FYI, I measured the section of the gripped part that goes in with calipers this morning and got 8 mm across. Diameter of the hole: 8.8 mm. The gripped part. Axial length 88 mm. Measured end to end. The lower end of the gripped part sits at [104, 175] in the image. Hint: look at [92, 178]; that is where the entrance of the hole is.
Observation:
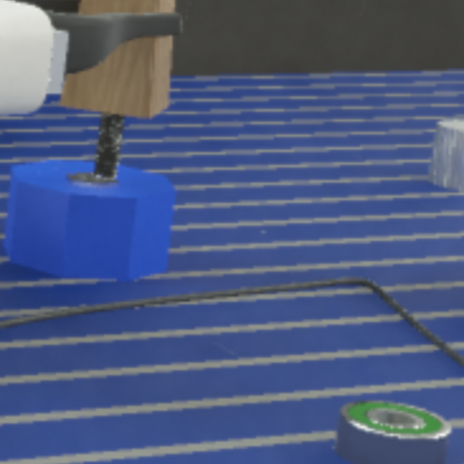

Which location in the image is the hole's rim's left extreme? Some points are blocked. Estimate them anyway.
[78, 176]
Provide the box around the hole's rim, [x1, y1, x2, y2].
[78, 174, 106, 181]
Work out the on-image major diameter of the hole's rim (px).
28 px
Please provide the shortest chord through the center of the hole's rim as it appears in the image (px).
6 px
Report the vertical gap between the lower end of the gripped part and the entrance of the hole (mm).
1.3 mm
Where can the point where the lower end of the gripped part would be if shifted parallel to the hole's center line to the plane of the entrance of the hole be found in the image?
[104, 179]
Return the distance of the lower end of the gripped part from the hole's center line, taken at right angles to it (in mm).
4.0 mm
